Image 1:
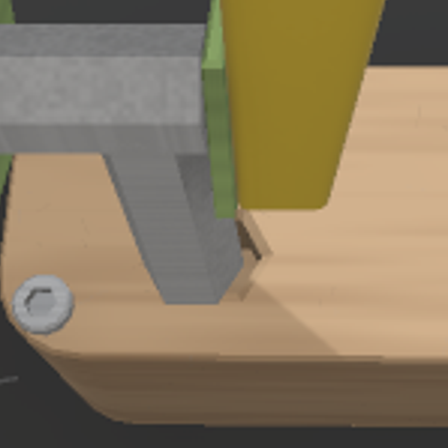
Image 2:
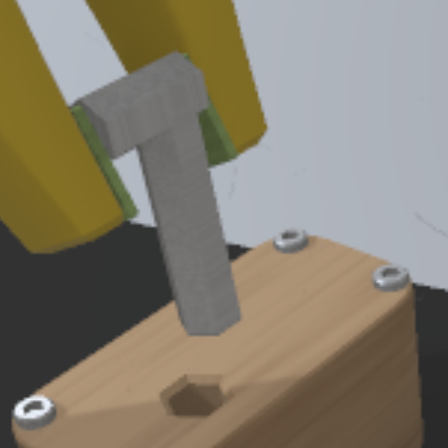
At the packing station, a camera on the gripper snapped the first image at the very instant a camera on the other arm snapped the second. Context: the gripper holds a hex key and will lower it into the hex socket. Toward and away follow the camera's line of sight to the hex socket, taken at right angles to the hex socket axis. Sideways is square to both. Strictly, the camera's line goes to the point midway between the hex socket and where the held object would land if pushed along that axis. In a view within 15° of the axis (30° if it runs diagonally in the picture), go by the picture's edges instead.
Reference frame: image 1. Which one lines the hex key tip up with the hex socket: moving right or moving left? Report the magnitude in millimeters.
2.4 mm right
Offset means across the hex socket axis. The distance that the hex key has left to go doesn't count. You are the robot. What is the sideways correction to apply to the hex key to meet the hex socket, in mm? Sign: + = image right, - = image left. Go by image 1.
+2.4 mm
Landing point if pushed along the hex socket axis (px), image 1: (215, 312)
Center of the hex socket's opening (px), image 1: (215, 253)
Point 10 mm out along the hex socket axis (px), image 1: (204, 223)
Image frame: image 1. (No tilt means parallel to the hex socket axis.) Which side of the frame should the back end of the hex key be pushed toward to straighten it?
Left
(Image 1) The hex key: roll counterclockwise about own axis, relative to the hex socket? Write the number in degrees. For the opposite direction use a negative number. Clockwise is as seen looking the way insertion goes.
1
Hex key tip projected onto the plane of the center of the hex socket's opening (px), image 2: (227, 408)
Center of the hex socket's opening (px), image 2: (196, 395)
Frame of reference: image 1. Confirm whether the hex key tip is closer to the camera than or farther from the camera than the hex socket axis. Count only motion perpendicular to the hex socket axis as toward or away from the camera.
Closer
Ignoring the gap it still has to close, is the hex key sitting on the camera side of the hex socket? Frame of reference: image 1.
Yes
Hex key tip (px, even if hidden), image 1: (194, 266)
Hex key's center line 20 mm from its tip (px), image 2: (182, 199)
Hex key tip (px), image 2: (211, 322)
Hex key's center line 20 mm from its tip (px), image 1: (167, 176)
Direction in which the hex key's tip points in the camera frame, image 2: [0.11, 0.81, 0.57]
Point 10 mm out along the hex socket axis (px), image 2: (185, 343)
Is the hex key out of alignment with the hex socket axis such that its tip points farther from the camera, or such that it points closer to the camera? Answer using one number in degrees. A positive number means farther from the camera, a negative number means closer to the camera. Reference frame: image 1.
-4
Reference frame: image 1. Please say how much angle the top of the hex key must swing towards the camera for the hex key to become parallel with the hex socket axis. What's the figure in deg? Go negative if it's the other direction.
4
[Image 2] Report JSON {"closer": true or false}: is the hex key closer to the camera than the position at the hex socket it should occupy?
{"closer": true}
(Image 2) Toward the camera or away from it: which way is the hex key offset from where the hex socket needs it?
Toward
